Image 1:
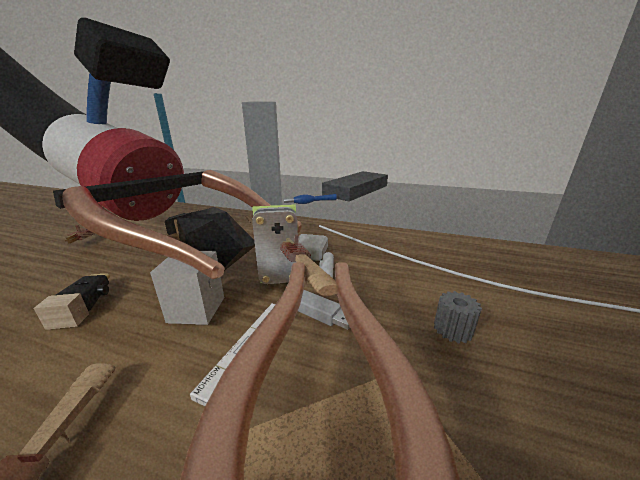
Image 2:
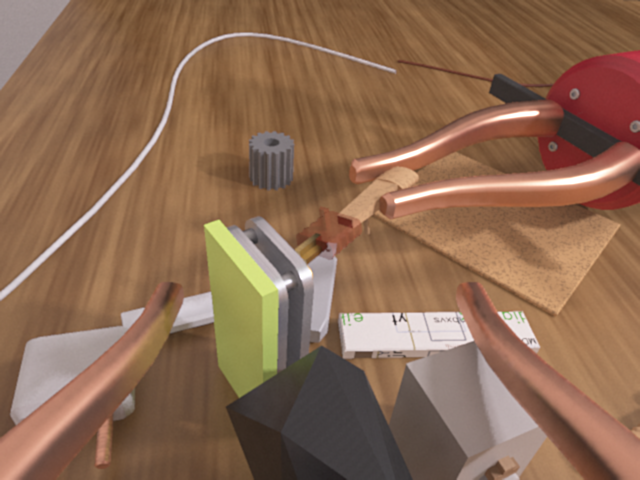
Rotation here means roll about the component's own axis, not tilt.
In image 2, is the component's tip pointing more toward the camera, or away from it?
Toward

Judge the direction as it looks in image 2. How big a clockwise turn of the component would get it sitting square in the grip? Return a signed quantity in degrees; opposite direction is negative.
11.8

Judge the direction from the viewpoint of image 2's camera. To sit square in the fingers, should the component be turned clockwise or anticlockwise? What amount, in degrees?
Clockwise, 11.8°

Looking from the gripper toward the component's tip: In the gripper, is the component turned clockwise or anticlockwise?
Clockwise

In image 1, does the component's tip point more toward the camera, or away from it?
Away

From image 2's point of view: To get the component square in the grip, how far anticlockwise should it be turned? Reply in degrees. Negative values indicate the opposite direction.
-11.8
